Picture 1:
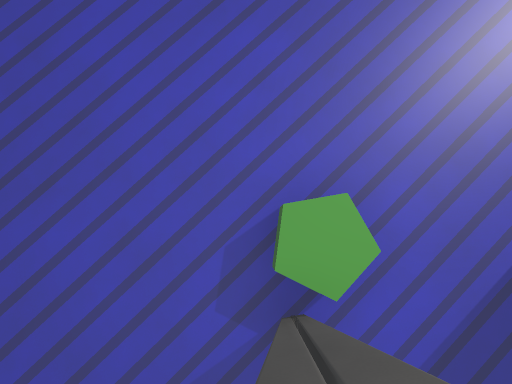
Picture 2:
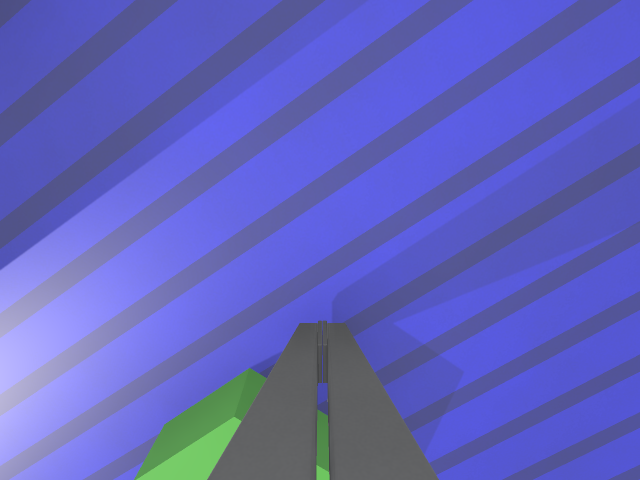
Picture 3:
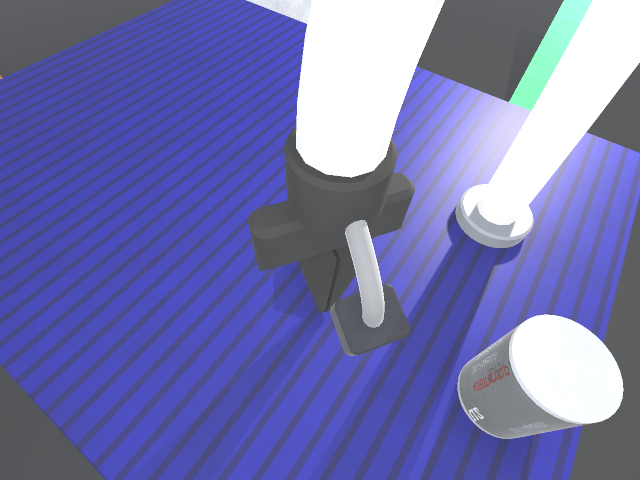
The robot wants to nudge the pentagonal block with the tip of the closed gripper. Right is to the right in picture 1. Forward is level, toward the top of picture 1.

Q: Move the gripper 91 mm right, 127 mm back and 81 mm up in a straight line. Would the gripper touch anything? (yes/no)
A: no
